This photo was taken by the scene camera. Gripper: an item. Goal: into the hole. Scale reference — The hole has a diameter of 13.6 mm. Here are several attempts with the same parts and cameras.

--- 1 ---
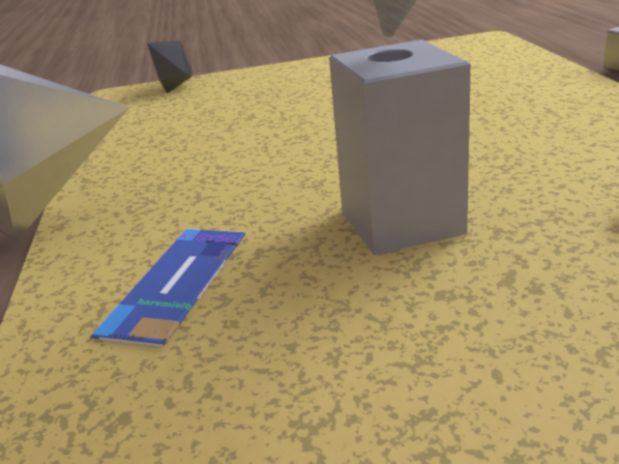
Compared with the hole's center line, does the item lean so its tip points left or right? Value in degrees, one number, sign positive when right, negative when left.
-12
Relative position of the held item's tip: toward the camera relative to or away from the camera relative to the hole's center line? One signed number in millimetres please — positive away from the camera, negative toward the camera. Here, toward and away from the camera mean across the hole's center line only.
+1.6

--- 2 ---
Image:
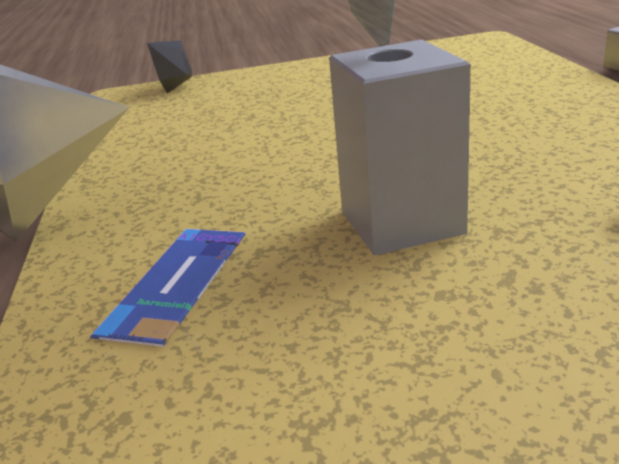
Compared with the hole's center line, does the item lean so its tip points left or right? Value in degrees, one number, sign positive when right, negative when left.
+14
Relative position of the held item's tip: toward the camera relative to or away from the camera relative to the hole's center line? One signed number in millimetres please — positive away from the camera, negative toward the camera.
-1.0

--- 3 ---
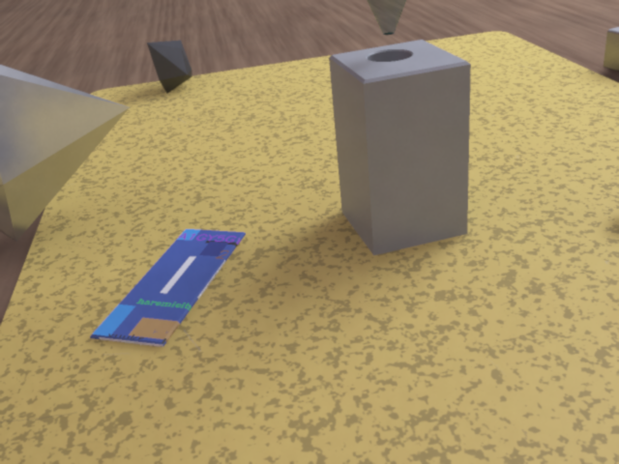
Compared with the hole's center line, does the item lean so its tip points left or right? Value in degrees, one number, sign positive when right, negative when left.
0
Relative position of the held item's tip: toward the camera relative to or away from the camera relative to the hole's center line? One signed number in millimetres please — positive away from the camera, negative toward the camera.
0.0

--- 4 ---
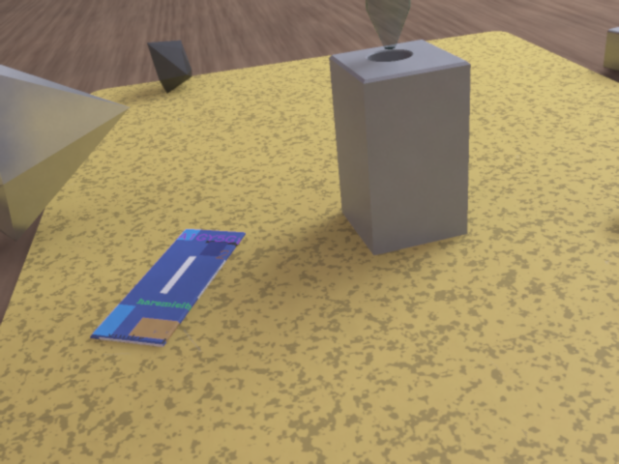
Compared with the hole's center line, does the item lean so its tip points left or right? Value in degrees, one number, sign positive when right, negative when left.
0
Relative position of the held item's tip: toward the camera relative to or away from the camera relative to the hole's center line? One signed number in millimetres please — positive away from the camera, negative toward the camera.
-0.1

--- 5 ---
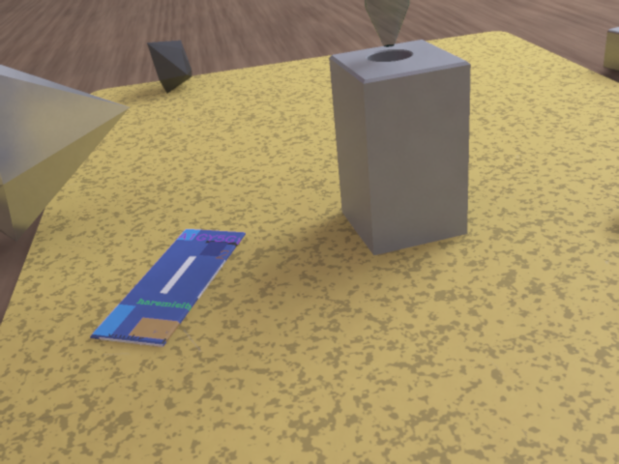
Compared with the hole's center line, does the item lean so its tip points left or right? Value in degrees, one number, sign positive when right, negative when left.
0
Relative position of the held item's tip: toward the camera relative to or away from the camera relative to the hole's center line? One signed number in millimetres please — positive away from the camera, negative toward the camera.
-0.1

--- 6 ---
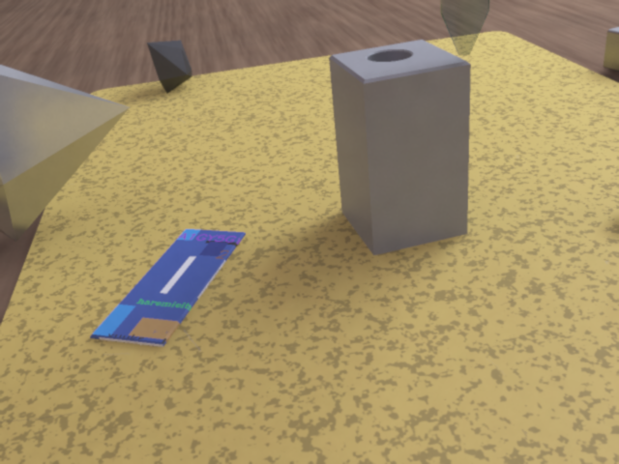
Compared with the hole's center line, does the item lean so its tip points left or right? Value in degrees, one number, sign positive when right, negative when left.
0
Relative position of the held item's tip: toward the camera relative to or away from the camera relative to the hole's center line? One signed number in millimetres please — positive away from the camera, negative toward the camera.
-10.4

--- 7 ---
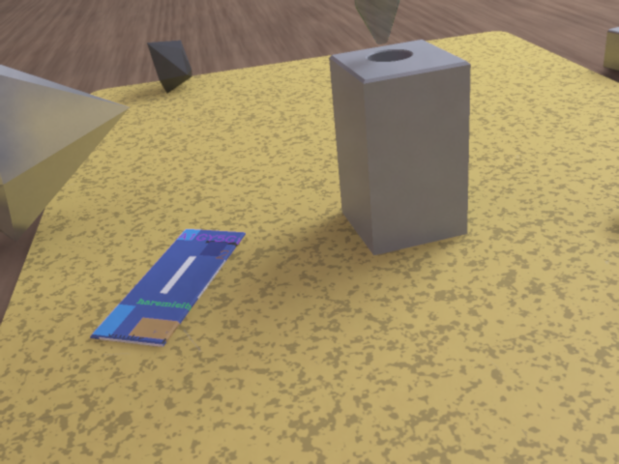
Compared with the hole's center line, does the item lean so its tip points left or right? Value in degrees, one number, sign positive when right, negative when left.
+4
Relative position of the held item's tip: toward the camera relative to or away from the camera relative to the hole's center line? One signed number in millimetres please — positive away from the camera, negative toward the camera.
+0.3

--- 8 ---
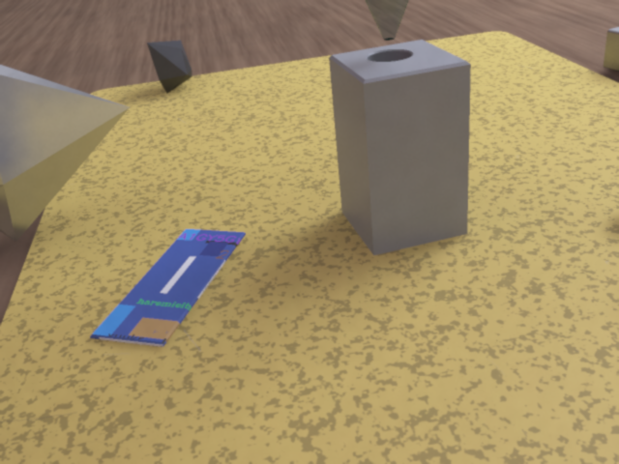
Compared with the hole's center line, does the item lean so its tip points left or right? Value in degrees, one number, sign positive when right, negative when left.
0
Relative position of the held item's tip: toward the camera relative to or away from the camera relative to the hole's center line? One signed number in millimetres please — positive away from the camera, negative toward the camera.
+0.1
